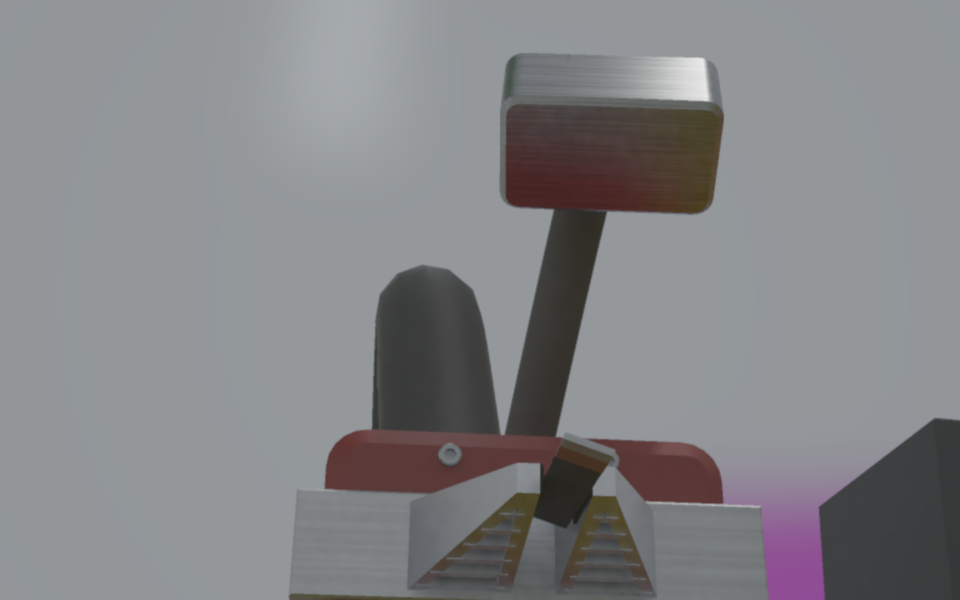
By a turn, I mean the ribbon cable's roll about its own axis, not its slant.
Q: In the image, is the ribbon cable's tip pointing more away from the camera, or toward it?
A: toward
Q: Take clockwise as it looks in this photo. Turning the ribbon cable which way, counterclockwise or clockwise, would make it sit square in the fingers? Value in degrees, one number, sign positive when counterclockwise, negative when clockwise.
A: 18
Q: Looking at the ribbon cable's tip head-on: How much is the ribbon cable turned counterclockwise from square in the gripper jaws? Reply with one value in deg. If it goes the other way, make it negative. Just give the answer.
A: -18
